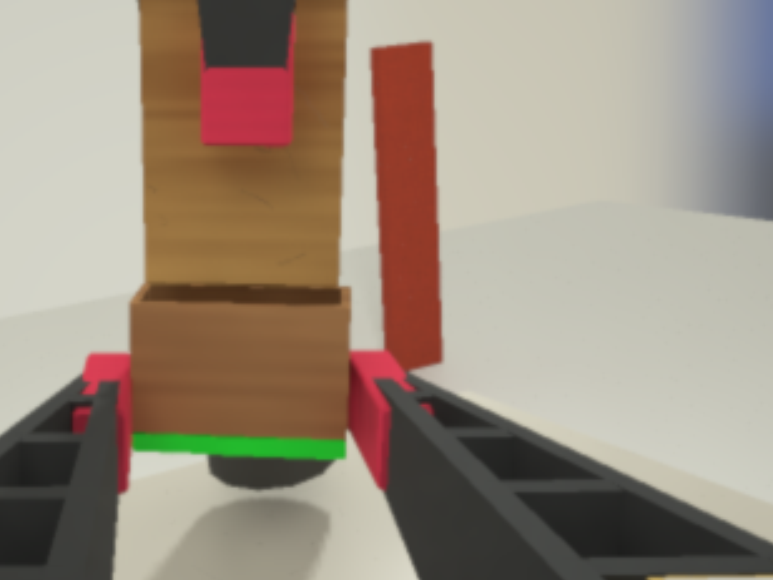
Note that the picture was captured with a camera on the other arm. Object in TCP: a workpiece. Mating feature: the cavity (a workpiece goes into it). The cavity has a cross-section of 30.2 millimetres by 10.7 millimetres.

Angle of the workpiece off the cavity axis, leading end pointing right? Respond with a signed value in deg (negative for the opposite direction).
0
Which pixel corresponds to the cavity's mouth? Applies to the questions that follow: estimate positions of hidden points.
[242, 294]
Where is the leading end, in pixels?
[243, 280]
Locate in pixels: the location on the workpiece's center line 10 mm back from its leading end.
[243, 214]
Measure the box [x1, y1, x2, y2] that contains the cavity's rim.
[139, 284, 341, 305]
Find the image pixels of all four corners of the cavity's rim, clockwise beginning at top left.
[150, 284], [341, 288], [341, 305], [139, 301]
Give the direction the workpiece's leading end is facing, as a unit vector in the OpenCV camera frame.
[0.01, 0.95, 0.30]
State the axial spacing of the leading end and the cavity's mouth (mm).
2.4
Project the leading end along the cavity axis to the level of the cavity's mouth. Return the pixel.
[243, 295]
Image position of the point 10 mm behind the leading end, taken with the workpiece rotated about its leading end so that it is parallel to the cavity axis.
[243, 214]
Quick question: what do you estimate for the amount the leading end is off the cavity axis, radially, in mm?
0.5
